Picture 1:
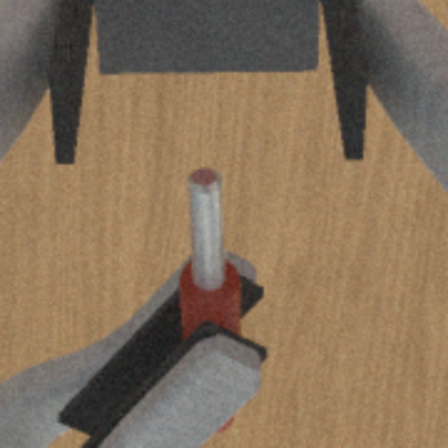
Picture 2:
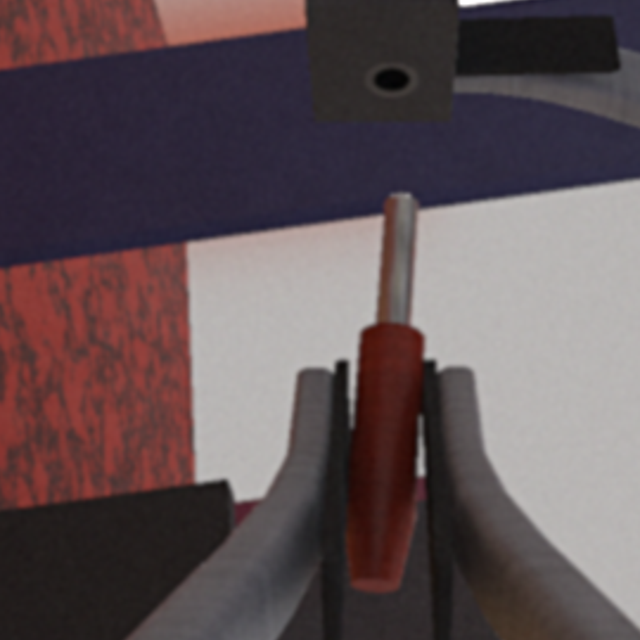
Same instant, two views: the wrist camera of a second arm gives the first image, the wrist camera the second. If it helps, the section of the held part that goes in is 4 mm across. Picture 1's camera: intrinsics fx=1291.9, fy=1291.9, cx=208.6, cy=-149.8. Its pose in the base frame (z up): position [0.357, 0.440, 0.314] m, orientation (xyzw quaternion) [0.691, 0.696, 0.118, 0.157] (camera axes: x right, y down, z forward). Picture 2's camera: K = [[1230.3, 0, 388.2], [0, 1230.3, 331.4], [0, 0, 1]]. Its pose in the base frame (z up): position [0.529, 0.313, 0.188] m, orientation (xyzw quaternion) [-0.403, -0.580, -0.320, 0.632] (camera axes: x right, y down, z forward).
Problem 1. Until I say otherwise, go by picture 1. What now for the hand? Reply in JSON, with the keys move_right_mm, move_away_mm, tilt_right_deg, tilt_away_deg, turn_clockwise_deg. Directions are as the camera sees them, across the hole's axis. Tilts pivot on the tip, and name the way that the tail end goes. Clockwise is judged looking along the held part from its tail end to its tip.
{"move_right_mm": 3.0, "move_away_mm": 1.1, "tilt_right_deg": -1, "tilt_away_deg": -4, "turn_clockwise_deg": 0}

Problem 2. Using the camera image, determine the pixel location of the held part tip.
[204, 176]

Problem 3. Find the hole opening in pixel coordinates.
[230, 25]

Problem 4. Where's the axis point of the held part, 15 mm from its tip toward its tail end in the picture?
[208, 263]

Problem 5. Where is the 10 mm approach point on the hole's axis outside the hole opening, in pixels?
[230, 98]

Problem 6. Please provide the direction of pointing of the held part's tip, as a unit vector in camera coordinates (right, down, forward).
[-0.03, -0.84, -0.55]

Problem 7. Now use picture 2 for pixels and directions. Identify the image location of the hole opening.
[391, 79]

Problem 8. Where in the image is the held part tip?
[402, 200]

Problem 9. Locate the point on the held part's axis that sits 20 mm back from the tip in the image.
[391, 353]

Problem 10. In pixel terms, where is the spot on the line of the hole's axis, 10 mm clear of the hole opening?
[392, 143]

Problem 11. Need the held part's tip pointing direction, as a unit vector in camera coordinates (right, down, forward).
[0.06, -0.89, 0.45]

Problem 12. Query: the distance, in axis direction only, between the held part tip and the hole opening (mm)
20.5

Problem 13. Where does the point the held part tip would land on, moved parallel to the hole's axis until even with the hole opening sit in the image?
[400, 63]

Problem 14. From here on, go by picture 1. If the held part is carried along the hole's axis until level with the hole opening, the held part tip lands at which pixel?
[202, 32]
